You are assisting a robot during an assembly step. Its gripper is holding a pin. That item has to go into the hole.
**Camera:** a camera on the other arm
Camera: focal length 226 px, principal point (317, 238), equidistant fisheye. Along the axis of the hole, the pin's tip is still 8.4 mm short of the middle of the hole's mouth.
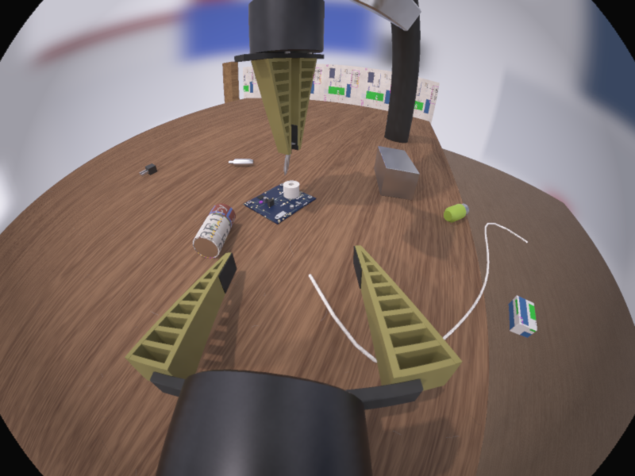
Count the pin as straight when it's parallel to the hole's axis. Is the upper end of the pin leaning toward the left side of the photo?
No
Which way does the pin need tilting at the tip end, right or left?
Right
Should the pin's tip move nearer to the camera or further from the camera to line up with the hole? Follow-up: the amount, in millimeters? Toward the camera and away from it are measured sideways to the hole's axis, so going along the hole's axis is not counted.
Can't tell exactly from this view: probably between 14 mm nearer and 3 mm nearer. A closer look or another angle would help.
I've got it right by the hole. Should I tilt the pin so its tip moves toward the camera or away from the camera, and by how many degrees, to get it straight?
Tip away from the camera, 10°
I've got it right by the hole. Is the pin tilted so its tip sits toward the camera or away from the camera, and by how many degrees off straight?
Tip toward the camera, 10°
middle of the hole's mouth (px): (291, 184)
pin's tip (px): (284, 175)
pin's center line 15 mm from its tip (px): (286, 163)
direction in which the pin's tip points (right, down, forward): [-0.19, 0.85, 0.50]
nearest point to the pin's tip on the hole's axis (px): (291, 177)
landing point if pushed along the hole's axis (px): (285, 182)
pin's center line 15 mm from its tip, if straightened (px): (284, 164)
